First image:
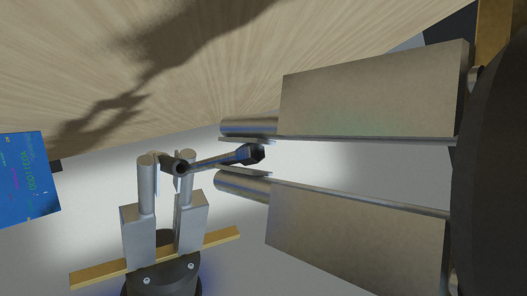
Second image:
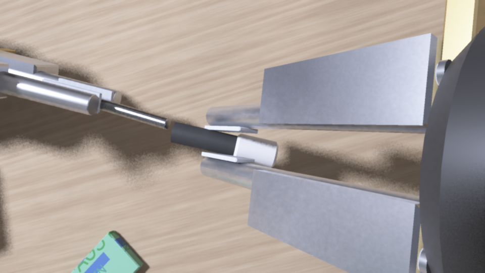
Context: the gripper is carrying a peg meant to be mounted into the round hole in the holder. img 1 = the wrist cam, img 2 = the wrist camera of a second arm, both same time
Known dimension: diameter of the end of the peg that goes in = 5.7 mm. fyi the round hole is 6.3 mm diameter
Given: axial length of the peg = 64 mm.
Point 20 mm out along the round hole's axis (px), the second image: [133, 122]
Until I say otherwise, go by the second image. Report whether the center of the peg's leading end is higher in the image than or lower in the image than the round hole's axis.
Higher
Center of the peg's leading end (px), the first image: [189, 168]
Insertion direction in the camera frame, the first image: [-0.59, -0.06, 0.80]
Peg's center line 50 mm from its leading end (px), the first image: [238, 156]
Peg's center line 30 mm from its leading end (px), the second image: [114, 108]
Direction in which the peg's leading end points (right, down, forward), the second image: [0.94, 0.27, -0.19]
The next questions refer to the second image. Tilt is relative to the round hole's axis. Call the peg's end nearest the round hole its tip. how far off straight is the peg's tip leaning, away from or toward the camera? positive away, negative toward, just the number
-12°
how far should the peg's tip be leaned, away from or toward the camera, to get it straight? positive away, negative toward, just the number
+12°
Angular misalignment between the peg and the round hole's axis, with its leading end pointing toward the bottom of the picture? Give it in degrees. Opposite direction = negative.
4
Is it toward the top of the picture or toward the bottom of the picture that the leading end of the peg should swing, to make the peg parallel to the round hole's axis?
Up
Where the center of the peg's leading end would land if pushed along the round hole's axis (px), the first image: [186, 168]
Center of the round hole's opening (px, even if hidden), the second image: [173, 132]
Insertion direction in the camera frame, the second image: [0.97, 0.22, 0.03]
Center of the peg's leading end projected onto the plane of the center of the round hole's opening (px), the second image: [175, 125]
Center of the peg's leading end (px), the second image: [167, 124]
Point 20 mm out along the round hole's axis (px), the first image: [196, 173]
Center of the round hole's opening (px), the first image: [181, 168]
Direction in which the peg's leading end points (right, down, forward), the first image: [-0.61, 0.16, 0.78]
